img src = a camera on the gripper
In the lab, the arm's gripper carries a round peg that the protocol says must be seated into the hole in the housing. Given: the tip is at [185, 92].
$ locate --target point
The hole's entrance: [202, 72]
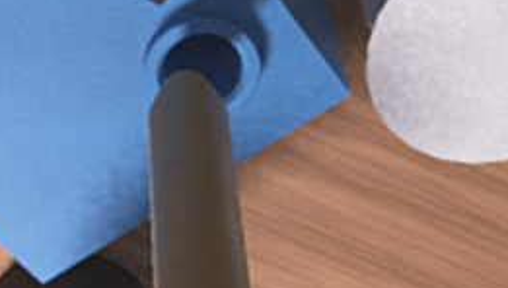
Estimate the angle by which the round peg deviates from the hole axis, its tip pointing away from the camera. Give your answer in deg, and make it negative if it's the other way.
-1
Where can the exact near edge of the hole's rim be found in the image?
[199, 35]
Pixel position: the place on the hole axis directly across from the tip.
[204, 90]
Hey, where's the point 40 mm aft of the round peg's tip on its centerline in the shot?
[197, 238]
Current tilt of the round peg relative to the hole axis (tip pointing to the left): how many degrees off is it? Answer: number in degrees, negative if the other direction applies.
0
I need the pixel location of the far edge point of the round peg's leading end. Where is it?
[187, 113]
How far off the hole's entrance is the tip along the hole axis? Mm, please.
6.0 mm
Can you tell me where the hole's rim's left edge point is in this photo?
[161, 76]
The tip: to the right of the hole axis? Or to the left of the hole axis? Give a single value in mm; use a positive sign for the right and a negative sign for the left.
-3.4
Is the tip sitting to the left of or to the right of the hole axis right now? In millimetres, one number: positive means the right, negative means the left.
-3.4
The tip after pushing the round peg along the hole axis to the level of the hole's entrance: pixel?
[184, 74]
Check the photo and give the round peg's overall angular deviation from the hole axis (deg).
1°
